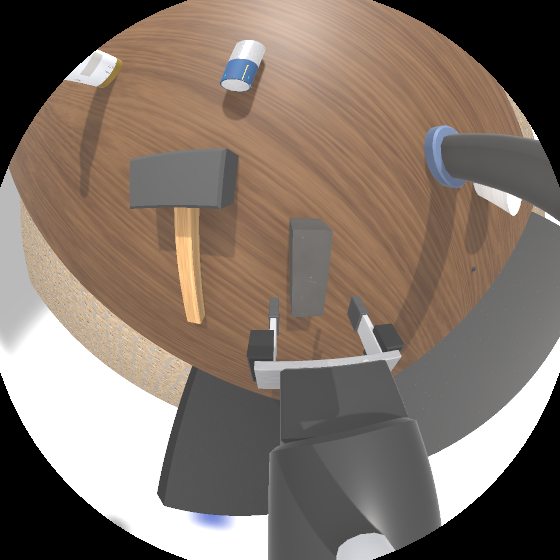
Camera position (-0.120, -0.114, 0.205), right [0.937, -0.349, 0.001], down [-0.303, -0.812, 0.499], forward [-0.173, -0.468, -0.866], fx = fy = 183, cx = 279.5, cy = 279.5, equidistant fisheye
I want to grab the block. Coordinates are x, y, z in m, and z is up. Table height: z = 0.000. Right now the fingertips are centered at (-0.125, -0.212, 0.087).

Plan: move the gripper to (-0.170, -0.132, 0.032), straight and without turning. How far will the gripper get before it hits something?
About 0.064 m

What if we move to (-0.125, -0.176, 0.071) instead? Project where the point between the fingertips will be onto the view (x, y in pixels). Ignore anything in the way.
(301, 261)

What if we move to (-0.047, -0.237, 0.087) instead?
(398, 299)
